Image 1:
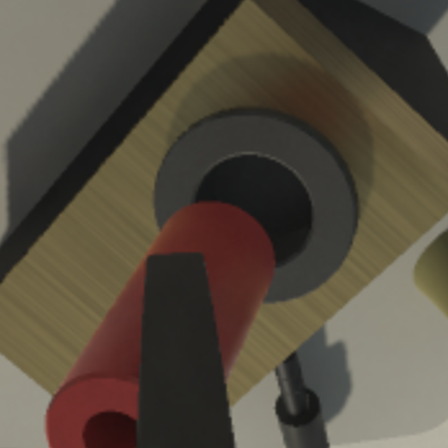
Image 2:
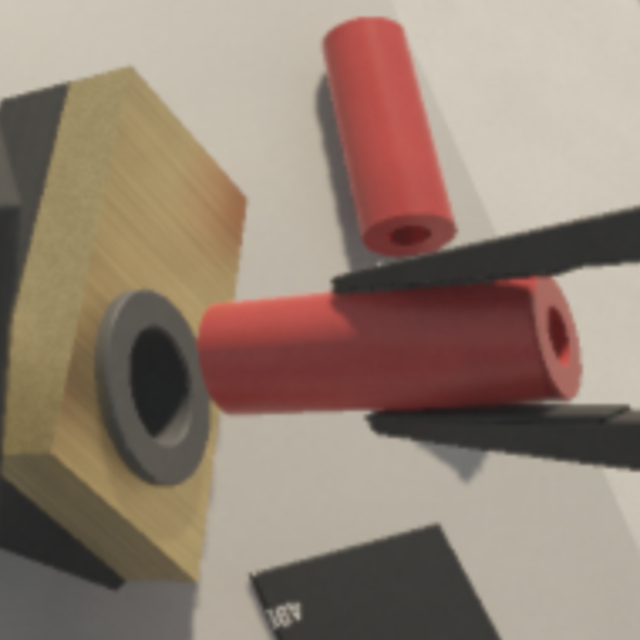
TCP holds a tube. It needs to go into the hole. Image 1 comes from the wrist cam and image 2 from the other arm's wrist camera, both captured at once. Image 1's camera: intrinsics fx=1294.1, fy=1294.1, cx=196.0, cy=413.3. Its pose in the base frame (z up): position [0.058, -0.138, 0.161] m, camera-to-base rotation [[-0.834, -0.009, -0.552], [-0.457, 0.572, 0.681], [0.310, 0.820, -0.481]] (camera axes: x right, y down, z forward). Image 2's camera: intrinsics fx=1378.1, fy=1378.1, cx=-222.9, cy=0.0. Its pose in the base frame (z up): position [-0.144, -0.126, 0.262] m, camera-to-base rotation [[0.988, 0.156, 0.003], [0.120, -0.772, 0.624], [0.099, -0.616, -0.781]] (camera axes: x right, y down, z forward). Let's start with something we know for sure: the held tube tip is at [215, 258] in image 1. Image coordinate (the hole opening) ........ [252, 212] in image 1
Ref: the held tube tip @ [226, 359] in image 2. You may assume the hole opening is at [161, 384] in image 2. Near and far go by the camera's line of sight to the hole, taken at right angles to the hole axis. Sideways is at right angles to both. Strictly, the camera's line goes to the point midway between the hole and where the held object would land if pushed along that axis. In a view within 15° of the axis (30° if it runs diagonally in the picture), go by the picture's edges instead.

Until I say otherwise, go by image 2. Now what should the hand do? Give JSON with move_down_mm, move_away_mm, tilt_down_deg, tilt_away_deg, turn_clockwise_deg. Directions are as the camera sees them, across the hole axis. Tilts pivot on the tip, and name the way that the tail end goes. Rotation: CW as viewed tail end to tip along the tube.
{"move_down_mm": 3.3, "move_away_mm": -3.1, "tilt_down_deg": -1, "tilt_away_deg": 0, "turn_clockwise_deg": 0}
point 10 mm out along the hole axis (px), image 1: [239, 239]
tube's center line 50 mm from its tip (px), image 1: [124, 426]
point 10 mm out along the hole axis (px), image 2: [213, 380]
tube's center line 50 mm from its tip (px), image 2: [534, 336]
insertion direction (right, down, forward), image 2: [-0.70, 0.26, 0.67]
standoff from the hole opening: 1.15 cm
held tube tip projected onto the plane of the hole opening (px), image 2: [167, 364]
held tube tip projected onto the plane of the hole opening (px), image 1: [231, 227]
